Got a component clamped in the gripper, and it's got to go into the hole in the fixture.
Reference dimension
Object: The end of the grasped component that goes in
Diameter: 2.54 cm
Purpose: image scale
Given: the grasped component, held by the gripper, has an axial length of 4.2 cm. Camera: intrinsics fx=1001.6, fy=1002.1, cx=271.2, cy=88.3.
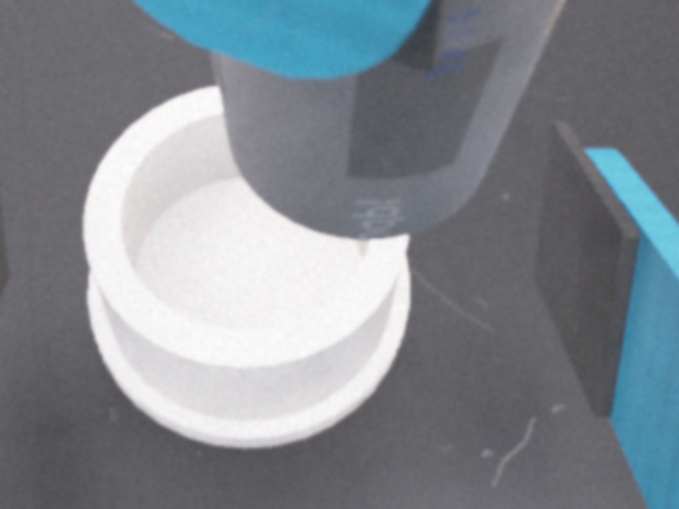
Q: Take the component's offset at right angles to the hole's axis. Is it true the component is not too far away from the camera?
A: Yes
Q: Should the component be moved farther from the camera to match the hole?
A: Yes
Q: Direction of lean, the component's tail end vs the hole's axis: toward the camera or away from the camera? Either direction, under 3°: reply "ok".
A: ok
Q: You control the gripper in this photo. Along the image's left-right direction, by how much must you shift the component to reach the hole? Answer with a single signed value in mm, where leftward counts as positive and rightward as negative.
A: +11.8 mm
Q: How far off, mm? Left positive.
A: -11.8 mm
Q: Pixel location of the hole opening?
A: [246, 211]
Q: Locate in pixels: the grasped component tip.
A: [359, 124]
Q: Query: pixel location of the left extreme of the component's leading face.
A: [227, 119]
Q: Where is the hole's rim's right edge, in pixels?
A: [373, 216]
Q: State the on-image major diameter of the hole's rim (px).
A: 253 px
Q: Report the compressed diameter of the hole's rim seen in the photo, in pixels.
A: 219 px
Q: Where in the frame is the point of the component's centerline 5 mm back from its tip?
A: [362, 92]
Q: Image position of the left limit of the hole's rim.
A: [121, 206]
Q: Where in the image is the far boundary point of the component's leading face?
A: [357, 25]
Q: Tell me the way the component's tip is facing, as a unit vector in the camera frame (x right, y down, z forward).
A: [0.00, 0.61, 0.79]
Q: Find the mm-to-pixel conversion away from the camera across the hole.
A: 7.1
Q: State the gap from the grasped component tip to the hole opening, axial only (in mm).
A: 28.0 mm
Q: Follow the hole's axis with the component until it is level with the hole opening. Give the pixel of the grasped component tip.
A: [342, 262]
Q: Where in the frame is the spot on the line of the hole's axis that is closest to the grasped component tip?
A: [241, 68]
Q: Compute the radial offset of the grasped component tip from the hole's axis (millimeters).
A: 13.4 mm
